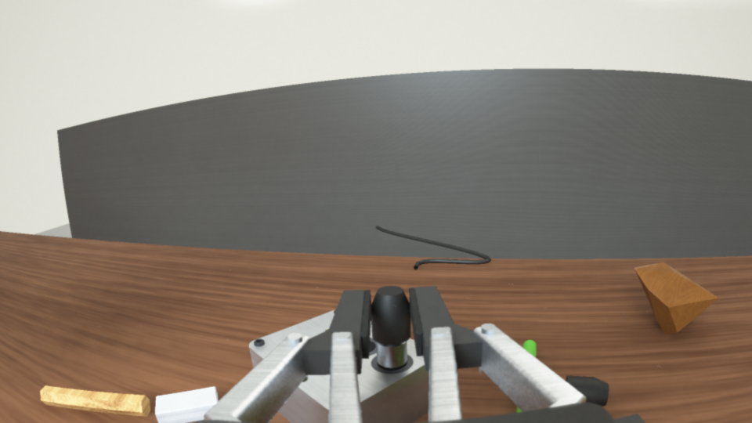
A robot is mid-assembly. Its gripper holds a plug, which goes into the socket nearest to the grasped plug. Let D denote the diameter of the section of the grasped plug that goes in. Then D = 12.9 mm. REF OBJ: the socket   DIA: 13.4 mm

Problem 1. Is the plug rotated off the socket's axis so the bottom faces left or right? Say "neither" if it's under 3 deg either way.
neither
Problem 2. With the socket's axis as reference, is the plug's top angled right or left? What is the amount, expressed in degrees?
right, 1 deg
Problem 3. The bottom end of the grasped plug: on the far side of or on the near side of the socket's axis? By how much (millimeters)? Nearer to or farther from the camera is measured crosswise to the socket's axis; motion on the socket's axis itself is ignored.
near side, 3.1 mm
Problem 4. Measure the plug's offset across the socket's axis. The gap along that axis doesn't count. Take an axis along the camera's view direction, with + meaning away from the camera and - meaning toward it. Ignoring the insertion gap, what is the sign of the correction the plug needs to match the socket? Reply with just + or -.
+
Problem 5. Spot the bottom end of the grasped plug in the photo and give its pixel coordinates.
[392, 363]
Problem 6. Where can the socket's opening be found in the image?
[392, 362]
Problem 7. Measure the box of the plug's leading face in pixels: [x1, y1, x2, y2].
[381, 357, 402, 368]
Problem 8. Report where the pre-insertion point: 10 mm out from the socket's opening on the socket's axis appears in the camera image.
[391, 342]
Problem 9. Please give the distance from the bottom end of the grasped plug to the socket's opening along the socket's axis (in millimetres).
1.5 mm
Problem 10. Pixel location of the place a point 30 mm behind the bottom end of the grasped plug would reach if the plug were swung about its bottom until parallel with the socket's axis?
[389, 300]
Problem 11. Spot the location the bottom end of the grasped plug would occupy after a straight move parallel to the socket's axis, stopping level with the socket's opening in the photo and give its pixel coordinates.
[392, 366]
